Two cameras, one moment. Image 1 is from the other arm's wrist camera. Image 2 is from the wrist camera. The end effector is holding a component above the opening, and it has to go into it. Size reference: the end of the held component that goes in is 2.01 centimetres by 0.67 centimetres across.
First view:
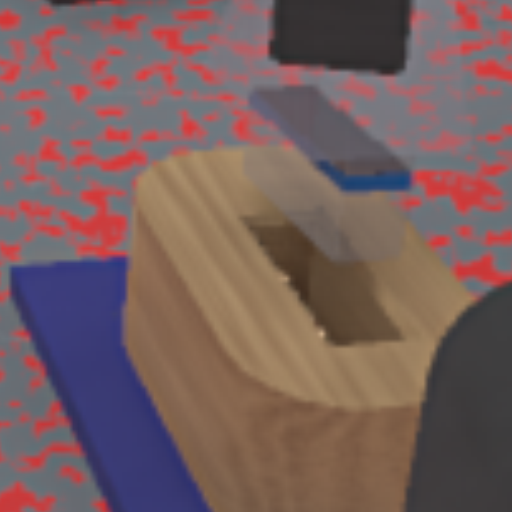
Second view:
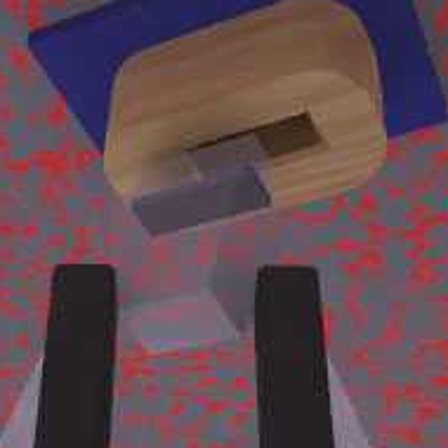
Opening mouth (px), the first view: (326, 273)
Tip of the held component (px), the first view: (317, 214)
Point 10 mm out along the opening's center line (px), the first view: (338, 184)
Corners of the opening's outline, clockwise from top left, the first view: (251, 220), (318, 214), (409, 333), (336, 340)
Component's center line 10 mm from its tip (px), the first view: (329, 122)
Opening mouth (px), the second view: (253, 150)
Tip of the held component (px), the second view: (207, 164)
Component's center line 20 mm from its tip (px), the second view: (189, 259)
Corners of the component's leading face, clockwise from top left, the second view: (143, 165), (254, 132), (272, 163), (163, 193)
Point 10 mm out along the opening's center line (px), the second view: (253, 196)
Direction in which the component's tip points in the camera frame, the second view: [0.12, -0.76, 0.64]
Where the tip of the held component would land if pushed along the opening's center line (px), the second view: (207, 155)
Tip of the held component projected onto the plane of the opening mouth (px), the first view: (314, 232)

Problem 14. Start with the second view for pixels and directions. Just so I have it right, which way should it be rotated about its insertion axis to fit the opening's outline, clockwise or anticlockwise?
Clockwise

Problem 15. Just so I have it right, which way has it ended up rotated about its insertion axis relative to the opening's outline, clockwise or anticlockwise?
Anticlockwise

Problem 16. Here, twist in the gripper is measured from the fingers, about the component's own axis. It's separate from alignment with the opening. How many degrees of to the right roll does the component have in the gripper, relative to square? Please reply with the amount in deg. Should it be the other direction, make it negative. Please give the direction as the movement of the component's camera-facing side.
-28

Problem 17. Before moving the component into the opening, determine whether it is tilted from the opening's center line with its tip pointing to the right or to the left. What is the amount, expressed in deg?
5° right

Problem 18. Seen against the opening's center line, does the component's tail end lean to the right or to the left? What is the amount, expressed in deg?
5° left

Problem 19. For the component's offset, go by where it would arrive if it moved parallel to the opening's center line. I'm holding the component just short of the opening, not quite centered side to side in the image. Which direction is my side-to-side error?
Leftward.

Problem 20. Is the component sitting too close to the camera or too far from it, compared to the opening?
Too far

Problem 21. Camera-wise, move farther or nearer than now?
Nearer

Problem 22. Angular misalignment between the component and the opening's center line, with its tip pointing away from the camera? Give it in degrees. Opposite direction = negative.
1

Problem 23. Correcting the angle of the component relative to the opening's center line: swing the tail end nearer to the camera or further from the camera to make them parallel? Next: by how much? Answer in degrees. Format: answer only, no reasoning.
1° further

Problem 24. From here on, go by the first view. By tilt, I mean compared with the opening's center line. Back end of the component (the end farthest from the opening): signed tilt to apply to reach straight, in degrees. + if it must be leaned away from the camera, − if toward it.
-5°

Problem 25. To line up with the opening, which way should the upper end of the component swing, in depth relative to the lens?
Toward the lens

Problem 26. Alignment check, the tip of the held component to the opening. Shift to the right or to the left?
Right

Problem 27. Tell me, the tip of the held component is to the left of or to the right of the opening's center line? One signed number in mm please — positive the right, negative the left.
-1.5
